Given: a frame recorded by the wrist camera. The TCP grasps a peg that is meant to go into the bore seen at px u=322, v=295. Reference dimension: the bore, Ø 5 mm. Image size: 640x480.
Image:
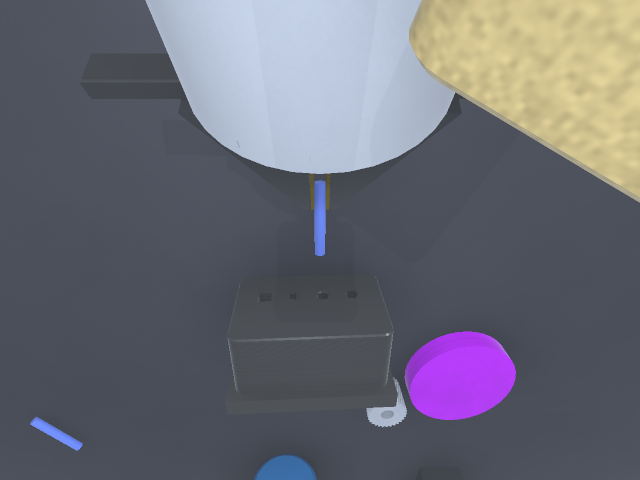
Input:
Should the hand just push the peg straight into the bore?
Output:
No. Shift the peg 1.4 mm to the right and 8.2 mm toward the viewer. Then push it straight in.
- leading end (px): [319, 253]
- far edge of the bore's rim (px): [322, 291]
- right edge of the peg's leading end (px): [325, 253]
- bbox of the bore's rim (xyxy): [317, 291, 328, 298]
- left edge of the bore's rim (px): [317, 295]
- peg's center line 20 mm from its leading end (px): [319, 211]
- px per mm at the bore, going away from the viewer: 1.4
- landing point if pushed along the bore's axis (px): [319, 284]
